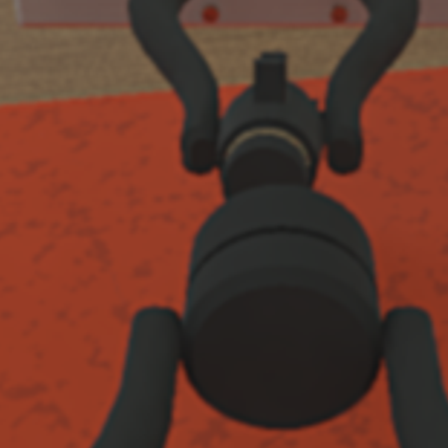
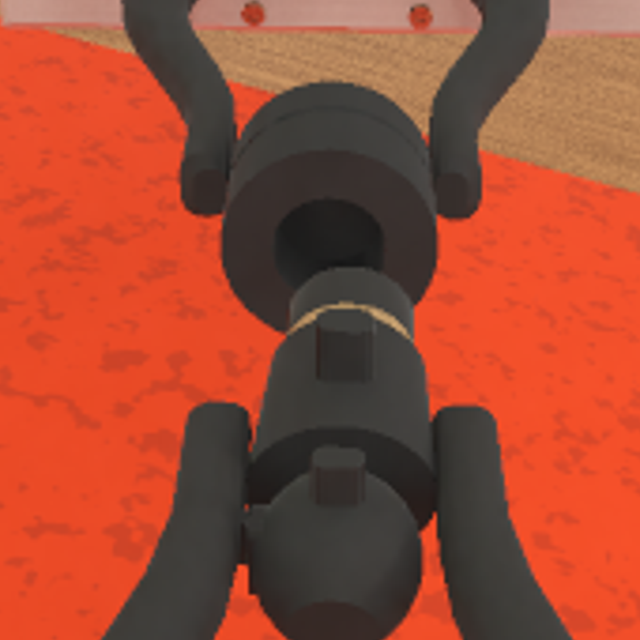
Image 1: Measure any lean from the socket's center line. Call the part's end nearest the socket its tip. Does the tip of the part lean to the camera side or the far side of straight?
It leans to the camera side, by 9.0°.
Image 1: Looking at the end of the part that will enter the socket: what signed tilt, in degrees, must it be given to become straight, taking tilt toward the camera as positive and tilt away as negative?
-9.0°
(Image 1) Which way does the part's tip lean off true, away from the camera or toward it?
Toward
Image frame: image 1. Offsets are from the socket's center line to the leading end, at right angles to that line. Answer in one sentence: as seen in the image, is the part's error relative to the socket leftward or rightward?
Its error is leftward.
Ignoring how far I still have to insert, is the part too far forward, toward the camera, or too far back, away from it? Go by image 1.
It's too far forward.
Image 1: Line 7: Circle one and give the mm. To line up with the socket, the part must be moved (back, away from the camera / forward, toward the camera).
Back, away from the camera, 2.5 mm
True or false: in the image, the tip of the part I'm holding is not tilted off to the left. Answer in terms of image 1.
False
